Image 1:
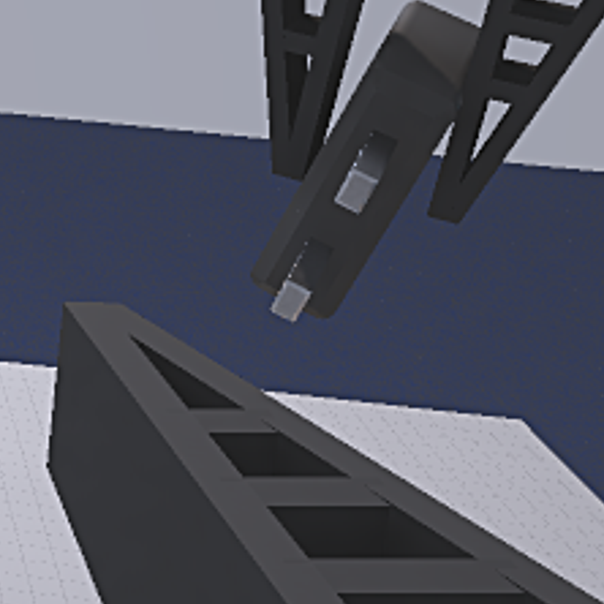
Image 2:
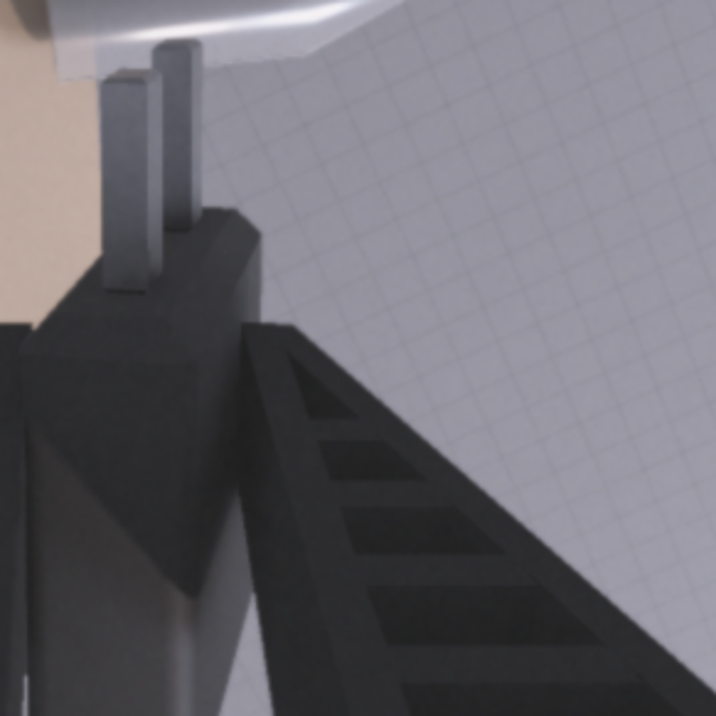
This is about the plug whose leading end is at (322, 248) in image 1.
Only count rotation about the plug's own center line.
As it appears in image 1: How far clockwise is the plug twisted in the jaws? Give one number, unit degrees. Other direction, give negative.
+14
